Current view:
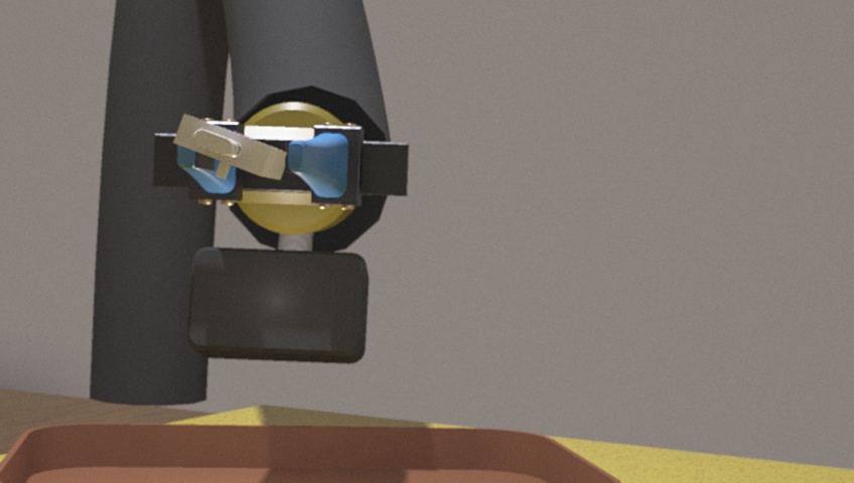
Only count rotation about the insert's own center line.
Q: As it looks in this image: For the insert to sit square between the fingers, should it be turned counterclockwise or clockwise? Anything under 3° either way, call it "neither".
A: counterclockwise
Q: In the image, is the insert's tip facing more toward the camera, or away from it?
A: toward
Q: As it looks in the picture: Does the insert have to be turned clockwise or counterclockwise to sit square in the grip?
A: counterclockwise
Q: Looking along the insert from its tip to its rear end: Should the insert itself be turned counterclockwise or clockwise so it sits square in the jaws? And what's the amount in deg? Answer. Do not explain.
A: 19° counterclockwise
